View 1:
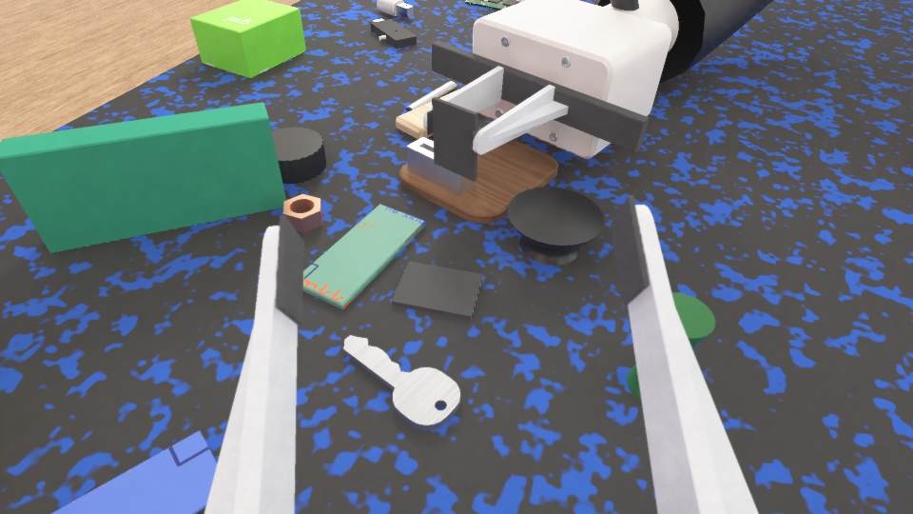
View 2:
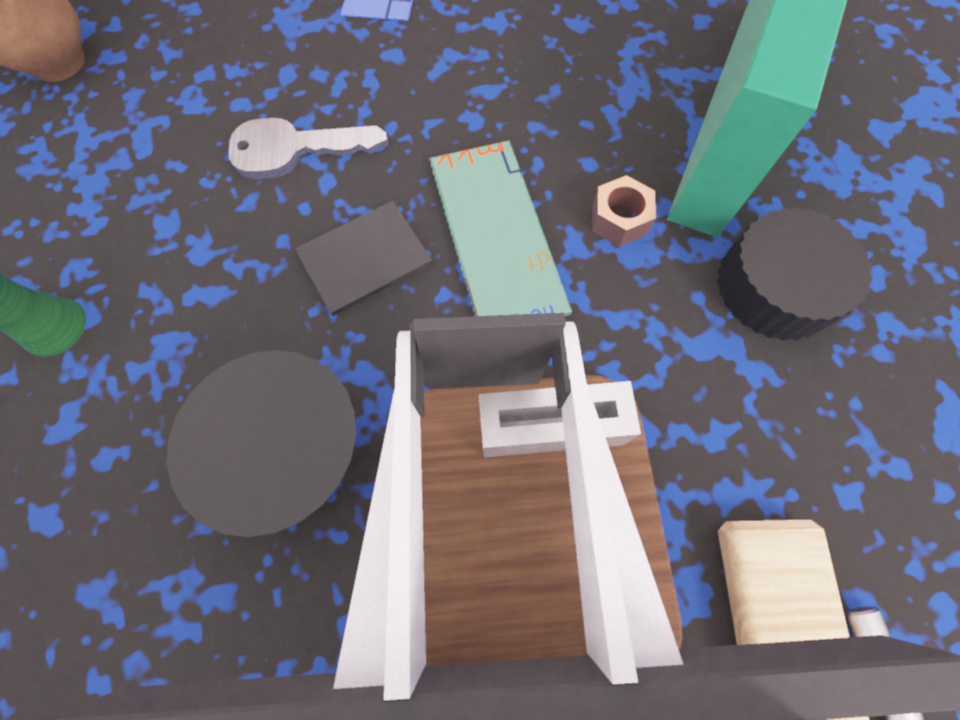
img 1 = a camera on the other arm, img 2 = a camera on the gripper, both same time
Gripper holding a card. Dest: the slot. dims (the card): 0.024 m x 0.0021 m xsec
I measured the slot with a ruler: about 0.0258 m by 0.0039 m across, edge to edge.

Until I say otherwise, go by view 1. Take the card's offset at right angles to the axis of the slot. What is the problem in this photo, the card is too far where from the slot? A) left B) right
B
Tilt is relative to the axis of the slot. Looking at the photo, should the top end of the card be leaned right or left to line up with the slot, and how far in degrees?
Right, 1.9°
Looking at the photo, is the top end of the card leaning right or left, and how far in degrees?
Left, 1.9°
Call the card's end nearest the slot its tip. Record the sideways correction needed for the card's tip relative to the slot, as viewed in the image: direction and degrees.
Left, 1.9°
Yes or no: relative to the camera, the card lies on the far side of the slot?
No
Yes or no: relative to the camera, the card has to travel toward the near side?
No
